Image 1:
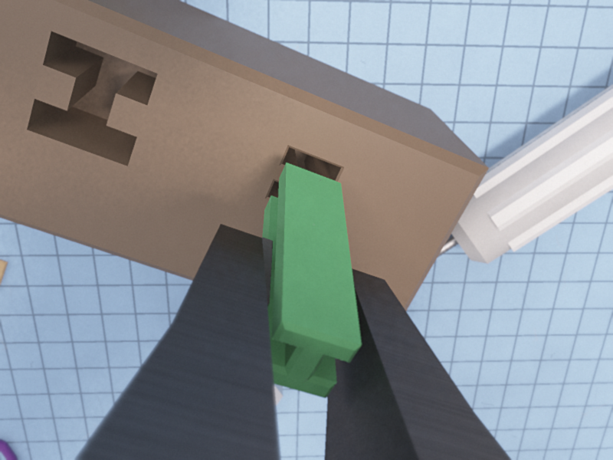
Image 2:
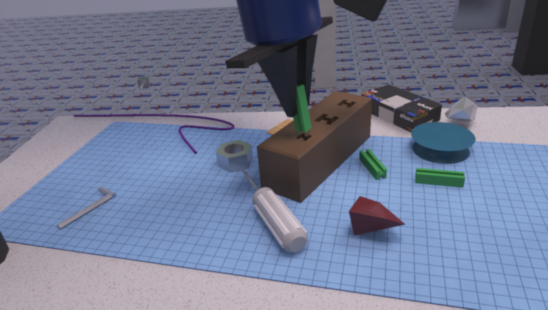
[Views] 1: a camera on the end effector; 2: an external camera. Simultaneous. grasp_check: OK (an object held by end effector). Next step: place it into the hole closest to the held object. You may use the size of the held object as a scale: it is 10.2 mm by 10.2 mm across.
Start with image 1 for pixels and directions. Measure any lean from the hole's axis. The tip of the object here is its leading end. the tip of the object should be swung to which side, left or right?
left
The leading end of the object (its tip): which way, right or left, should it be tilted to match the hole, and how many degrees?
Left, 4°
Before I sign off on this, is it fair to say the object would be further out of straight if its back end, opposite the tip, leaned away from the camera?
Yes
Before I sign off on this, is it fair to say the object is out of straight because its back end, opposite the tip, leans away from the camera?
Yes
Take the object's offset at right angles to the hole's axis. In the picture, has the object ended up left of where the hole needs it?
Yes
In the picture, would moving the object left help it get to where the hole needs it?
No
